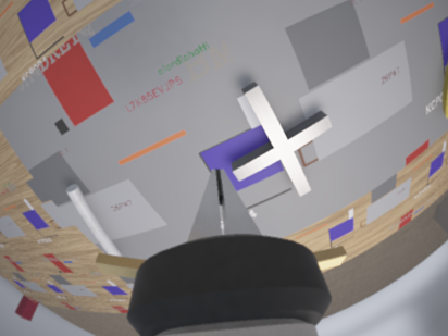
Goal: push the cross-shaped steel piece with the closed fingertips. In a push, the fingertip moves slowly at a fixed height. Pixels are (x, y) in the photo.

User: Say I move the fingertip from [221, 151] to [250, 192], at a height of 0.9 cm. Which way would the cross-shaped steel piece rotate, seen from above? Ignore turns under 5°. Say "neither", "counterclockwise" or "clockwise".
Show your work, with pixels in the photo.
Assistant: In the photo, it goes mostly down.
The center of mass is at [281, 146].
The push's line passes left of the center of mass.
Pushing down, left of the center of mass, turns it counterclockwise.
Answer: counterclockwise
